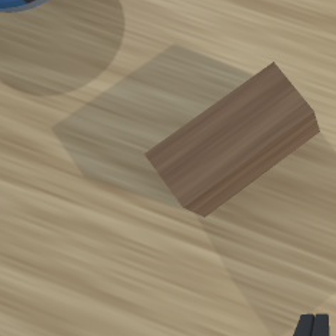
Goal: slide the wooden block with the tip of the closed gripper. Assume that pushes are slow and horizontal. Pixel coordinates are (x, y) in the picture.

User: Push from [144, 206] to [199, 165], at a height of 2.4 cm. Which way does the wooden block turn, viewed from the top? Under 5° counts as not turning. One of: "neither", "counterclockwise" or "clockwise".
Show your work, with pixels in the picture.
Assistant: In the picture, it goes mostly right.
The center of mass is at [238, 141]. Projected to the push's height, it's at [235, 138].
The push's line passes through the center of mass.
Pushing right, through the center of mass, slides it with almost no turn.
Answer: neither
